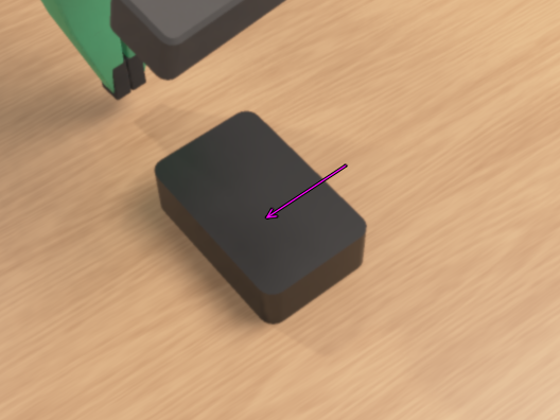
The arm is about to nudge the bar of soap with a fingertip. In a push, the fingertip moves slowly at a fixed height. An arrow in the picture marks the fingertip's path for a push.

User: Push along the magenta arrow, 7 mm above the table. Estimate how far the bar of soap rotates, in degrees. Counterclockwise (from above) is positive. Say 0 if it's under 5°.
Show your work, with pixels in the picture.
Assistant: The push goes from (345, 165) to (267, 217).
In the picture, it goes mostly left.
The center of mass is at (259, 214). Projected to the push's height, it's at (259, 221).
The push's line passes through the center of mass.
Pushing left, through the center of mass, slides it with almost no turn.
Answer: 0
